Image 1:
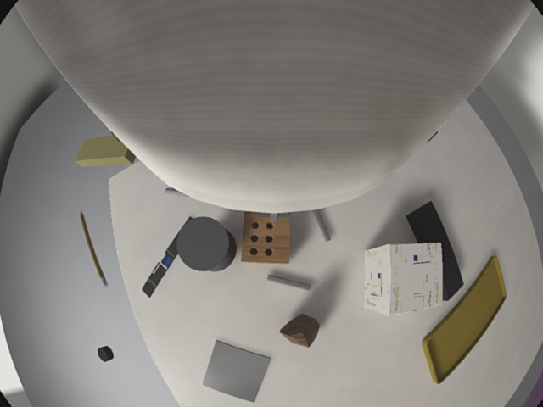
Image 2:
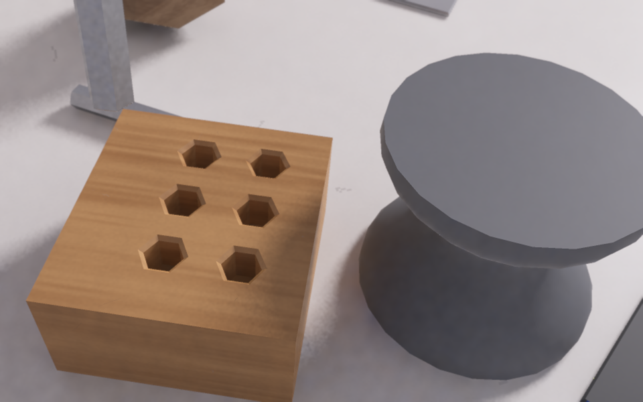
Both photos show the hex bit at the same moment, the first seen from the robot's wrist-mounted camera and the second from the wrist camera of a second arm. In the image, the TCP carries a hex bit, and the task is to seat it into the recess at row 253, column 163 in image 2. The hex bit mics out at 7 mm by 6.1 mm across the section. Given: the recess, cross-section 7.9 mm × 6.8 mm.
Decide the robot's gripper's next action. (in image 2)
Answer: Tilt the hex bit's upper end 3° to the left and 6° nearer to the camera, pivoting on its tip. Shift the hex bit 0.004 m to the right and 0.004 m nearer to the camera. Then push it straight in.
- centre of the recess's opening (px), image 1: (269, 225)
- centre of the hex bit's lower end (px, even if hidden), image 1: (274, 218)
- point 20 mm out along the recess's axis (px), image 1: (269, 220)
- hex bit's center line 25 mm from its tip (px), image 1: (274, 213)
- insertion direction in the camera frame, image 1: [0.00, 0.31, 0.95]
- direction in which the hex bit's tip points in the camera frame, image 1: [0.00, 0.20, 0.98]
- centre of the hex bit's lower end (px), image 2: (112, 101)
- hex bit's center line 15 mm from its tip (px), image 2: (99, 11)
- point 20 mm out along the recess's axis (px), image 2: (150, 179)
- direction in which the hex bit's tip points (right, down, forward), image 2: [-0.08, 0.75, 0.66]
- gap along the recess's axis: 0.035 m
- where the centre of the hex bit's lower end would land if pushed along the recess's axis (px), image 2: (141, 241)
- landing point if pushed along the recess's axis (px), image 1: (274, 227)

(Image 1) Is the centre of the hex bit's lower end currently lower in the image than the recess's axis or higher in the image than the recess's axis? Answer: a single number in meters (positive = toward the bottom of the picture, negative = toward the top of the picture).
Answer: 0.002

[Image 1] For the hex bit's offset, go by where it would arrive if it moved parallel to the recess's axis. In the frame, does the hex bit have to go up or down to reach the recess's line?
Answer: It has to go up in the frame.
